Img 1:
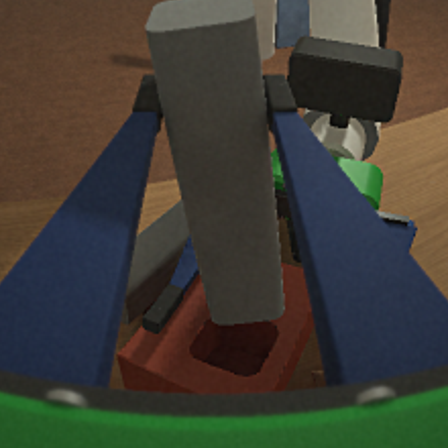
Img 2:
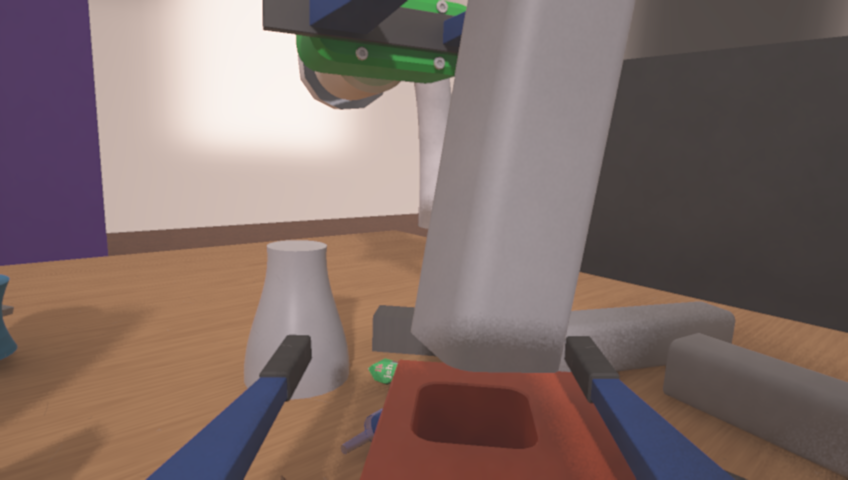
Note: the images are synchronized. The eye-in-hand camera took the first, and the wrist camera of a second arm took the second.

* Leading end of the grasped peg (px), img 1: (246, 295)
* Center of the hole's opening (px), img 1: (234, 340)
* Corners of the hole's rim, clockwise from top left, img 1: (217, 304), (282, 326), (254, 379), (183, 353)
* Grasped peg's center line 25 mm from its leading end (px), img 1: (240, 257)
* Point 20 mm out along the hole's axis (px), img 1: (236, 314)
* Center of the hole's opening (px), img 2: (474, 410)
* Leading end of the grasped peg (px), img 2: (481, 348)
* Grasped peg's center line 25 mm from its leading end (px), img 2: (500, 247)
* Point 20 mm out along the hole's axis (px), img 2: (478, 341)
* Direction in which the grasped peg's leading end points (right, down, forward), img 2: [-0.17, 0.98, 0.11]
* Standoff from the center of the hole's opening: 22 mm
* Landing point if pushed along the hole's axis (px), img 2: (475, 431)
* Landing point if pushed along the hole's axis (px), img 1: (243, 324)
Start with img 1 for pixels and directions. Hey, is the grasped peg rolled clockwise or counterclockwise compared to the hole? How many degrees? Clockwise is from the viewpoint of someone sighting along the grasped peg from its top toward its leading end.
26° counterclockwise
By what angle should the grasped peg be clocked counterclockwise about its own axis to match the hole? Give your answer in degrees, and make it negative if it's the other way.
-26
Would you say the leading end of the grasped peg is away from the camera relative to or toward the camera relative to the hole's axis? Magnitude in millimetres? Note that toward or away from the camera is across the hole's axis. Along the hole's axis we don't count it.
9 mm away
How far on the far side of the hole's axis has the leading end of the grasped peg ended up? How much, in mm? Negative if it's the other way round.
9
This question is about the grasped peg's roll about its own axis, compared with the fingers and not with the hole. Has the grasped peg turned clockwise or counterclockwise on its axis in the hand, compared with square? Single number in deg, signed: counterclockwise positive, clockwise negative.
0
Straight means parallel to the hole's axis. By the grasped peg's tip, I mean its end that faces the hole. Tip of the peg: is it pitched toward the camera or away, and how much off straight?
Away, 2°
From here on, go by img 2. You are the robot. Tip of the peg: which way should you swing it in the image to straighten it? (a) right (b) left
a
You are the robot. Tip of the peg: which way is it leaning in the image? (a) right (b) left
b
